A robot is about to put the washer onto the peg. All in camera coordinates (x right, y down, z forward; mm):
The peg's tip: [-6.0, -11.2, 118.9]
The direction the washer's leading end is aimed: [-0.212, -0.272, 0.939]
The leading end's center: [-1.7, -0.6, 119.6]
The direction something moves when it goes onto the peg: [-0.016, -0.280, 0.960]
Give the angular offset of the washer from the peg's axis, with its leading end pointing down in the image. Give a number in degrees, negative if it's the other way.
0
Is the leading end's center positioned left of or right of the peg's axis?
right
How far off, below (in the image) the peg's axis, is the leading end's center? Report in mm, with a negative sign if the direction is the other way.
10.3
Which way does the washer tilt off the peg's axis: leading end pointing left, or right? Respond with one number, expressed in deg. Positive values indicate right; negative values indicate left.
-11
